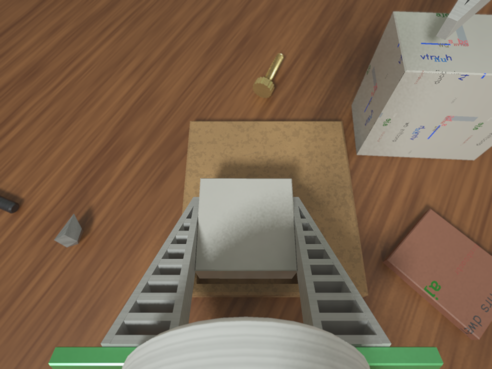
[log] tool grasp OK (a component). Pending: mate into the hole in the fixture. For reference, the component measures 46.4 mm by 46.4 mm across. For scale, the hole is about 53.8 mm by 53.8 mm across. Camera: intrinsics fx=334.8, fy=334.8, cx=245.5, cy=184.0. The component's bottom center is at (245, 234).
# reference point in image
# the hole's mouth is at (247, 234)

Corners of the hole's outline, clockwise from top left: (202, 190), (292, 190), (298, 283), (196, 283)
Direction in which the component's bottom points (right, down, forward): [-0.01, 0.43, 0.91]
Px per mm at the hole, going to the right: 1.8
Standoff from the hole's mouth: 8.6 mm
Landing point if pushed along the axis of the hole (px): (245, 238)
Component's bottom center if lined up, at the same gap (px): (247, 229)
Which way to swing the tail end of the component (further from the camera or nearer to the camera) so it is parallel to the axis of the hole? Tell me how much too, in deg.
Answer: 0°
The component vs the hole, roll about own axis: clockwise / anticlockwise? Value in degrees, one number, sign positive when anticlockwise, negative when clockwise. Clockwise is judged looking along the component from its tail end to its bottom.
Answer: 0
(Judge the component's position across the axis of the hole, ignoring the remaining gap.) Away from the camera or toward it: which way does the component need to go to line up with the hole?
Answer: away
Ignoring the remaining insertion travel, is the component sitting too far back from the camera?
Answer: No.
